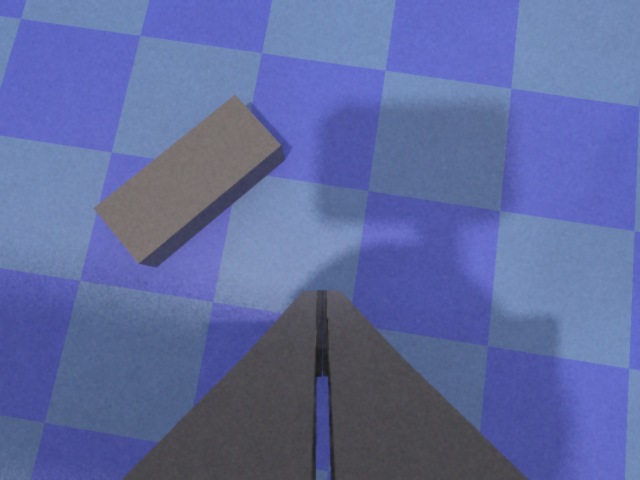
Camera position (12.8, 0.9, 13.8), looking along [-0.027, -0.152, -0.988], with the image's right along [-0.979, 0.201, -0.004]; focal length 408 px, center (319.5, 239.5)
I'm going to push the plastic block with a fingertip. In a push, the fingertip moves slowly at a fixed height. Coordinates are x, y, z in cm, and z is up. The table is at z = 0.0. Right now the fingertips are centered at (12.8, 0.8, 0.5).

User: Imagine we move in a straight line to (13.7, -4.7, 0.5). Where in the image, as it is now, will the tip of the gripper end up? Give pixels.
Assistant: (262, 147)

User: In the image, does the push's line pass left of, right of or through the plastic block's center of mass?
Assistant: Right of it

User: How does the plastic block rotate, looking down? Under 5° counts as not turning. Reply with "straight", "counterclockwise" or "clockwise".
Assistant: counterclockwise

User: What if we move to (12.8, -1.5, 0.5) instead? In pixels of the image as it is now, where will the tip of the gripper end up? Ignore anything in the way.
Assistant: (307, 231)

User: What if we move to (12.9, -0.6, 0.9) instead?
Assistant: (309, 258)
